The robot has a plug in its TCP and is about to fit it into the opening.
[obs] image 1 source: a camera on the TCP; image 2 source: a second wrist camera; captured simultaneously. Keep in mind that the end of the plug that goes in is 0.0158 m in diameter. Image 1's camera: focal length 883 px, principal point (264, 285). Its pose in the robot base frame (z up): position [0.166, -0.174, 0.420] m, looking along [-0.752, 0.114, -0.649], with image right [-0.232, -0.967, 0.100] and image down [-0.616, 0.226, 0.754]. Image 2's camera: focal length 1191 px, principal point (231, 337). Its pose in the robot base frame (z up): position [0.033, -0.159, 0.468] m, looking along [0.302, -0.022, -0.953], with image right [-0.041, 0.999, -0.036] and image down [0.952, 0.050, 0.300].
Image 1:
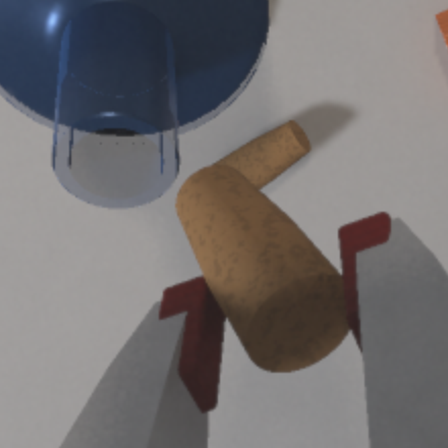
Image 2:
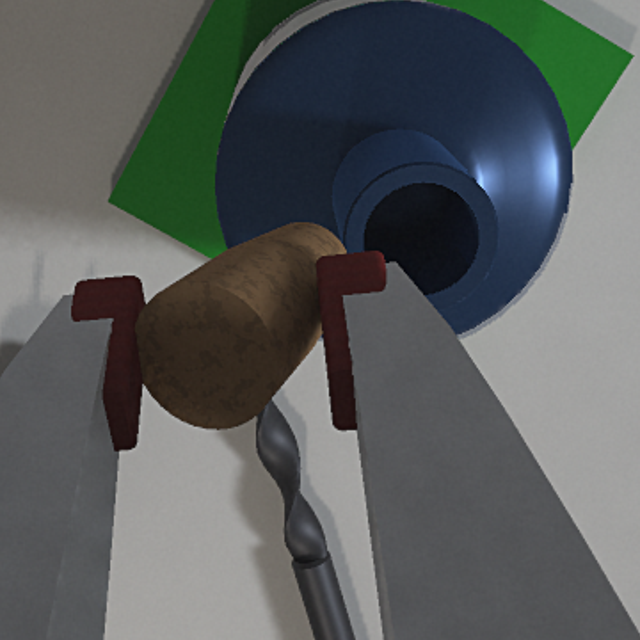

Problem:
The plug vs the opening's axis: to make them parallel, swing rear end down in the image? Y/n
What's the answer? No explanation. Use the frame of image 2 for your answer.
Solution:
No
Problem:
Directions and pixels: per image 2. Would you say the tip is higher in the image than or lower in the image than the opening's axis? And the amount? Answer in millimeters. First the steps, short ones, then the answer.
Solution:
Tip at (305, 267), opening at (421, 239)
Gap along the axis ≈ 15.3 mm
Pushed straight in, it lands at (302, 241)
Its miss has a component of 2.7 px down in the image
Scale that way ≈ 6.9 px/mm
Offset = 2.7 / 6.9 = 0.4 mm
Answer: 0.4 mm lower
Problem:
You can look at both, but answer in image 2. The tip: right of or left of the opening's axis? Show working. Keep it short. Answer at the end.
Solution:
Tip at (305, 267), opening at (421, 239)
Gap along the axis ≈ 15.3 mm
Pushed straight in, it lands at (302, 241)
Its miss has a component of 118.2 px left
Scale that way ≈ 7.07 px/mm
Offset = 118.2 / 7.07 = 16.7 mm
Answer: Left
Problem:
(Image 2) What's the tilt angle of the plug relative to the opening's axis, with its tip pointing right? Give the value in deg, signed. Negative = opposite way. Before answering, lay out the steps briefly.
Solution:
Tip at (305, 267)
30 mm back along its center line: (215, 347)
If it were straight, that would be at (312, 337)
The difference has a component of 97.3 px left
At about 9.35 px/mm, that's 97.3 / 9.35 = 10.4 mm
Its rear end leans asin(10.4 / 30) = 20° that way, so its tip points right
Answer: 20
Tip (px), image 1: (211, 198)
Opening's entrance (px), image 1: (116, 164)
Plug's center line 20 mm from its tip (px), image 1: (262, 269)
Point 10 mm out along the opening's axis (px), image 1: (115, 204)
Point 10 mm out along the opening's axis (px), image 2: (429, 256)
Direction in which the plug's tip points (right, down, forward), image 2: [0.38, -0.34, 0.86]
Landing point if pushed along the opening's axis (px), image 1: (206, 136)
